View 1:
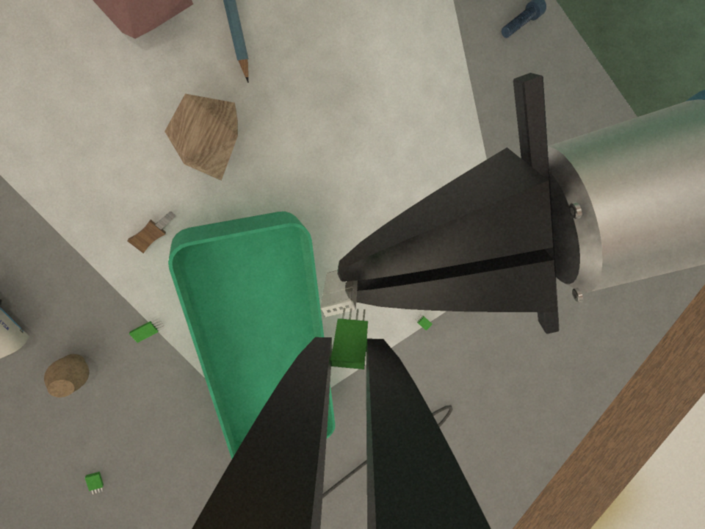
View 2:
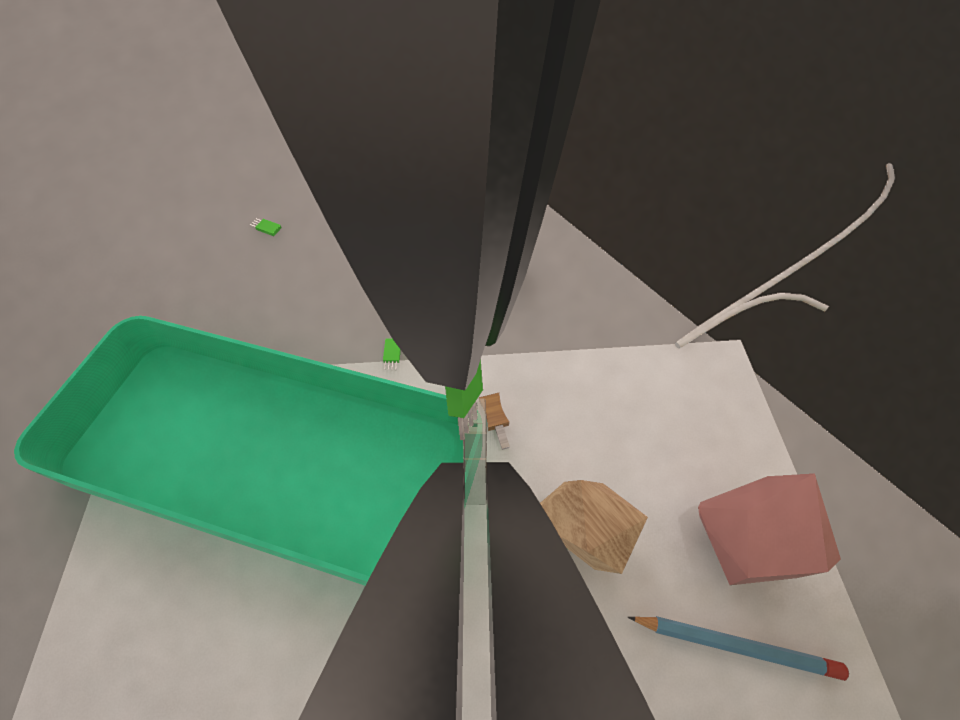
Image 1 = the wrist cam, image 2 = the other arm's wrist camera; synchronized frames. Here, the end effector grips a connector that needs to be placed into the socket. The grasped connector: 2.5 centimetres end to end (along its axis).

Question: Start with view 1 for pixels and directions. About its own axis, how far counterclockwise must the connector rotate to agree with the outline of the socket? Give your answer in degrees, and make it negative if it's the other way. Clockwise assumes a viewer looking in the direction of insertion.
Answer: 21
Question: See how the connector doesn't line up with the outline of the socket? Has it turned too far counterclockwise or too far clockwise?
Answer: clockwise
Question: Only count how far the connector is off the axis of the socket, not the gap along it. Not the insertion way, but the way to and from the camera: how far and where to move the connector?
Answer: 1.5 mm farther from the camera
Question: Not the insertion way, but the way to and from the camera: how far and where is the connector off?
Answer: 1.5 mm too close to the camera
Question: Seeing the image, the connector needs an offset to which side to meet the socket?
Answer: The left
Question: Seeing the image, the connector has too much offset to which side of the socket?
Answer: The right
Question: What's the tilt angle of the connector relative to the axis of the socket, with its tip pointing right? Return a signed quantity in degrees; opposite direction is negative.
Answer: 2
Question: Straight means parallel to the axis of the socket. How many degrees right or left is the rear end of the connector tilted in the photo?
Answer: 2° left.
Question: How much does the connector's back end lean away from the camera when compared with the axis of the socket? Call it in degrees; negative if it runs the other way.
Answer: 6
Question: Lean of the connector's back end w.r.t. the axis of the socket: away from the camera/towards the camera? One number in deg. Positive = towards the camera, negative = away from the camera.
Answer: -6
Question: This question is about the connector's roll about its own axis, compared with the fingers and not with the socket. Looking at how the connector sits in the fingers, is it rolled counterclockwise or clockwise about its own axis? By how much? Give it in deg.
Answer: 0 degrees
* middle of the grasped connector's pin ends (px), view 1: [354, 309]
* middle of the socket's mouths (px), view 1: [338, 309]
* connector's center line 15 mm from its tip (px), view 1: [350, 340]
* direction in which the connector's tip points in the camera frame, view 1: [0.09, -0.63, 0.77]
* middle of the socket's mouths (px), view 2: [474, 414]
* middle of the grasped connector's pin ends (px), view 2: [469, 428]
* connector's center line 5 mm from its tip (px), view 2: [467, 409]
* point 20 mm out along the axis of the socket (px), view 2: [474, 339]
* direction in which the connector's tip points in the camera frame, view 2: [0.07, 0.88, 0.47]
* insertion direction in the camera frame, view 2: [0.00, 0.84, 0.54]
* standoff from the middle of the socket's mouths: 1.0 mm
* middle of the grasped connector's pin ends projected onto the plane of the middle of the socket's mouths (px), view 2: [469, 432]
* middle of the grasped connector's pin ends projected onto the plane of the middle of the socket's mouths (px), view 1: [354, 307]
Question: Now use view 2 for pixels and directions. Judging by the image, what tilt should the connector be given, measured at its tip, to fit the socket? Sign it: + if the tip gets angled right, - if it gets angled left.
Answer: -4°
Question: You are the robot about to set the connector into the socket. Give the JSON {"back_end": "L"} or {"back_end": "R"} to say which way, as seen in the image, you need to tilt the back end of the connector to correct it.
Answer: {"back_end": "R"}
